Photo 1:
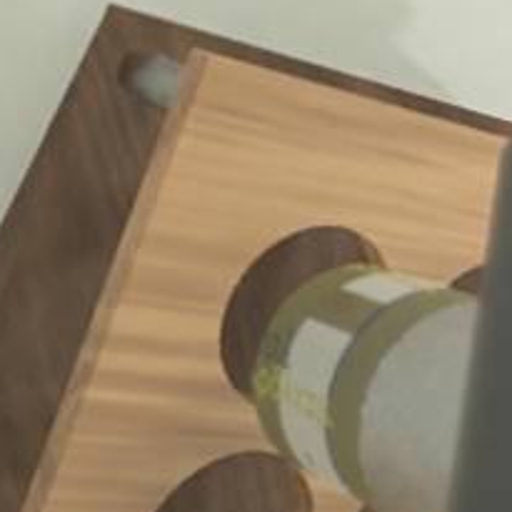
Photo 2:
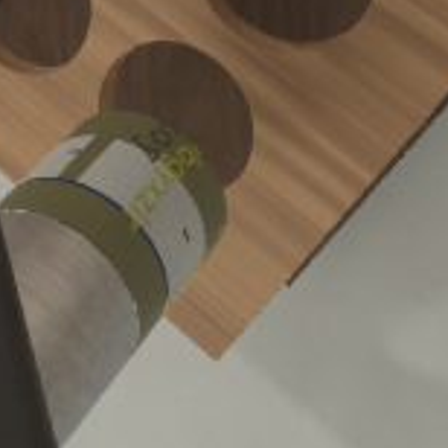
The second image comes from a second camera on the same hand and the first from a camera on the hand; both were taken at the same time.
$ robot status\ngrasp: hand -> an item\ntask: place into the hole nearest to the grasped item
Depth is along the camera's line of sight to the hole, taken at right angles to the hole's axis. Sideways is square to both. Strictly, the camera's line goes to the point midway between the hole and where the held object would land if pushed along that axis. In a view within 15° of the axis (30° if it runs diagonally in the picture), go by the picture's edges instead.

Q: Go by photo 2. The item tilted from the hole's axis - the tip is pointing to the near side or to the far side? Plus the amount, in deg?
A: 8° to the near side
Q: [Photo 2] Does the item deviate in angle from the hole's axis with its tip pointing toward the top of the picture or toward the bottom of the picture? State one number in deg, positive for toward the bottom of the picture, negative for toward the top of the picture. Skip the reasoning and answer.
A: -8
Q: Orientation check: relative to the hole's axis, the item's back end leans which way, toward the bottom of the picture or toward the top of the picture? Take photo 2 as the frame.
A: Down
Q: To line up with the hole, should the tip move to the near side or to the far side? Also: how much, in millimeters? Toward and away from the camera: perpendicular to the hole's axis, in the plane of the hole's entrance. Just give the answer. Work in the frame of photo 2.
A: 1 mm to the far side
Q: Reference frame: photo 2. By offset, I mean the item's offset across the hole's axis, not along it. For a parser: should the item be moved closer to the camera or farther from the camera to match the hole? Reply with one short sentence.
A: It should be moved farther from the camera.
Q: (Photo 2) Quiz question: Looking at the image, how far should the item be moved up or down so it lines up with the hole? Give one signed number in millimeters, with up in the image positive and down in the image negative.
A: +4 mm
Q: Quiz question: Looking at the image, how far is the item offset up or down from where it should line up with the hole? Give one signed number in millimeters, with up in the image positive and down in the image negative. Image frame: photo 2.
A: -4 mm
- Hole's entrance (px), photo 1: (308, 318)
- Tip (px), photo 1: (347, 367)
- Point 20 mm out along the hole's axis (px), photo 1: (422, 401)
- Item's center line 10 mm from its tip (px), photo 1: (405, 392)
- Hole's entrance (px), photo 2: (172, 121)
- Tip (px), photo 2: (143, 187)
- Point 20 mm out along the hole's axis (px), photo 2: (81, 184)
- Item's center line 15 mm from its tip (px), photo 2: (70, 270)
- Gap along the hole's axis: 13 mm
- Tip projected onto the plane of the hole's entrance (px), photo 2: (200, 144)
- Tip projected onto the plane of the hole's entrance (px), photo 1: (275, 313)
